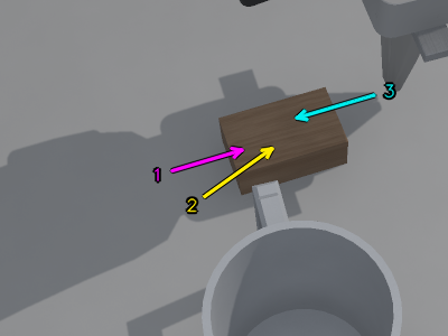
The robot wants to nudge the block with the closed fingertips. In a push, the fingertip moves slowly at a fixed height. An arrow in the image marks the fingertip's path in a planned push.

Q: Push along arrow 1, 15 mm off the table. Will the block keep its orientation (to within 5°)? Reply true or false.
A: true
